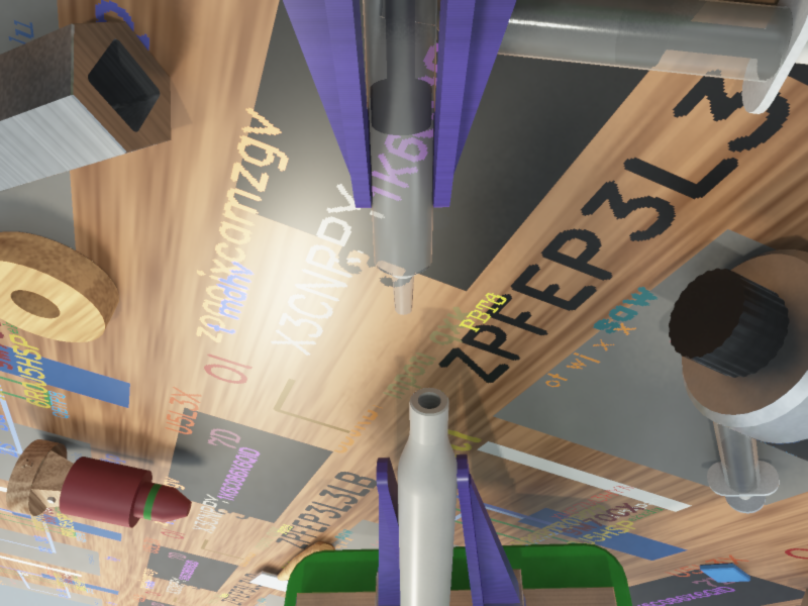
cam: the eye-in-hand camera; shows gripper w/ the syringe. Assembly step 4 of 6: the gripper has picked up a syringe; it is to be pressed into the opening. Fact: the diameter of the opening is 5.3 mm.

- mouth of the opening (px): (429, 400)
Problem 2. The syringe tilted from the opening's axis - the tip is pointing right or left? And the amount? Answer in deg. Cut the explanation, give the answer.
0.0 degrees
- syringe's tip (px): (403, 309)
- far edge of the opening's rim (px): (429, 392)
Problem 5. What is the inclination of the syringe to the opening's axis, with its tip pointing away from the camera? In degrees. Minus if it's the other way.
0.0
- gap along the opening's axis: 26.4 mm
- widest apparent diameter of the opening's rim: 23 px
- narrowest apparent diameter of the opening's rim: 17 px
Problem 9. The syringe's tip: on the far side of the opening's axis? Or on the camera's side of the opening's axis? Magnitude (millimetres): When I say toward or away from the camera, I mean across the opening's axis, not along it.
0.2 mm to the far side
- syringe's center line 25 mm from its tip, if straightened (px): (402, 201)
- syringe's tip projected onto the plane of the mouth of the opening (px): (404, 399)
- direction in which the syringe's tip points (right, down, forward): [0.01, 0.79, 0.61]
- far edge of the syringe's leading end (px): (403, 304)
